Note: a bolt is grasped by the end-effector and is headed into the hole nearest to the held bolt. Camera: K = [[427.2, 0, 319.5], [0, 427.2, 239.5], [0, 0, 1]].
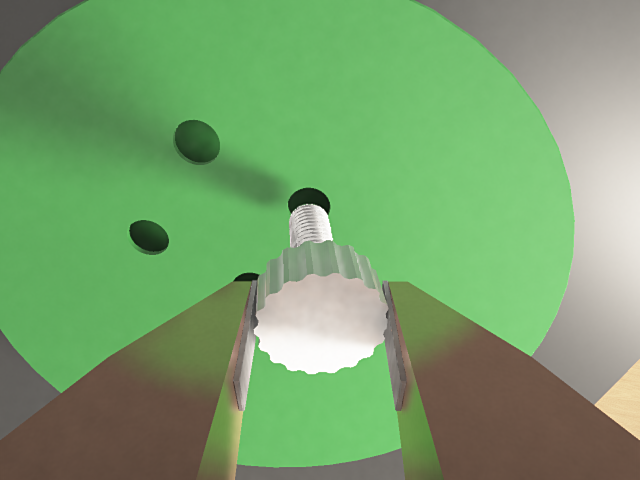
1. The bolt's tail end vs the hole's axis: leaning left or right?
right

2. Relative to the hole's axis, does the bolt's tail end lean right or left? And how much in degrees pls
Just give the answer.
5° right

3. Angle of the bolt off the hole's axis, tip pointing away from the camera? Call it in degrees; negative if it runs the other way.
0

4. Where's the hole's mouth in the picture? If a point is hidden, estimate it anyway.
(308, 207)

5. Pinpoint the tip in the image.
(308, 220)

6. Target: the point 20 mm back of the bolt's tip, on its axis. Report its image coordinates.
(314, 267)

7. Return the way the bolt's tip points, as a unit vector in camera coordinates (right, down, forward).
[-0.09, -0.53, 0.84]

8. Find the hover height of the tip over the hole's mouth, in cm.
0.71

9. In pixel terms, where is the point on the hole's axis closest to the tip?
(308, 220)

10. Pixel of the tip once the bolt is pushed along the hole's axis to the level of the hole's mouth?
(309, 207)
